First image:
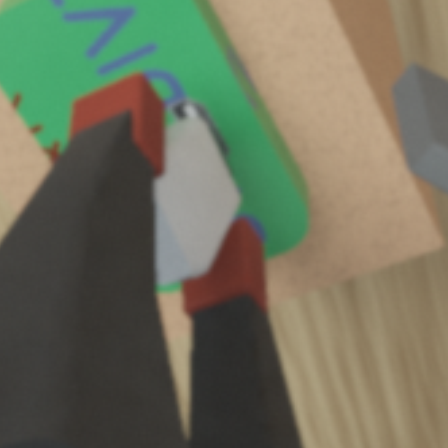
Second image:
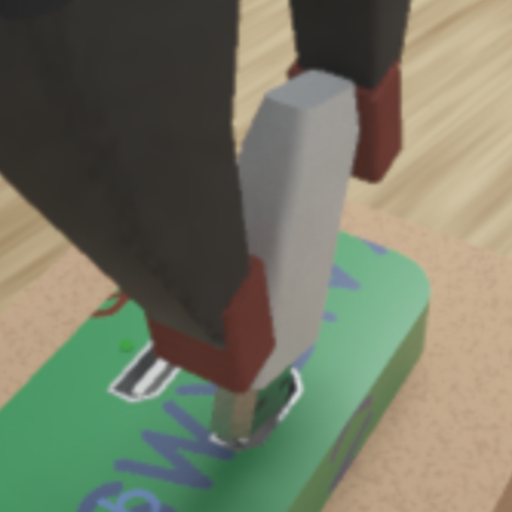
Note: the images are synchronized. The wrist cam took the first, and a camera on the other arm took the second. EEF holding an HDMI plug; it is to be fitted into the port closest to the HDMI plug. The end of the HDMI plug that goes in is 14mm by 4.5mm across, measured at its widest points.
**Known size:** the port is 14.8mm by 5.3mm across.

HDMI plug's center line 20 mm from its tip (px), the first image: [189, 186]
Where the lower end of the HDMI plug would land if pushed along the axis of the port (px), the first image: [212, 147]
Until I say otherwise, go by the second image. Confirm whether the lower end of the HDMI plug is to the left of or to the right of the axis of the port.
Left
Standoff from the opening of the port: 2.1 mm
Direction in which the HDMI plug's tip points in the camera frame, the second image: [-0.15, 0.94, 0.32]
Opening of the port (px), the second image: [262, 407]
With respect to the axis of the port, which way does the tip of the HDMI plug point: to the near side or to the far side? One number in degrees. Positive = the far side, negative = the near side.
-14
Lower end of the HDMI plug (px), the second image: [251, 414]
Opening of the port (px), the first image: [202, 133]
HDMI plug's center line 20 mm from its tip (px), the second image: [276, 274]
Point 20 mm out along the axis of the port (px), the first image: [194, 194]
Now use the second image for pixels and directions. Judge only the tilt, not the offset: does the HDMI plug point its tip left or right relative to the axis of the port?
Left
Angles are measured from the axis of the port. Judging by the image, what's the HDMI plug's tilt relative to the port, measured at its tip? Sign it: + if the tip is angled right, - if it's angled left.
-8°
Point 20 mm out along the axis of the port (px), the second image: [263, 293]
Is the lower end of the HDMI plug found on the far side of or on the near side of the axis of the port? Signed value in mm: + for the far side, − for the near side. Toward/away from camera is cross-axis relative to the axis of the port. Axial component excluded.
-3.0
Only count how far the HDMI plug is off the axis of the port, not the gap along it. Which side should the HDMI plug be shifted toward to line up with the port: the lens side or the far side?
the far side
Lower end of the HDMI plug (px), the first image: [211, 152]
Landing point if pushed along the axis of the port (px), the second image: [251, 425]
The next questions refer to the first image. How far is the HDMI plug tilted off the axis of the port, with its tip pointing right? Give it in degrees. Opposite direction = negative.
9
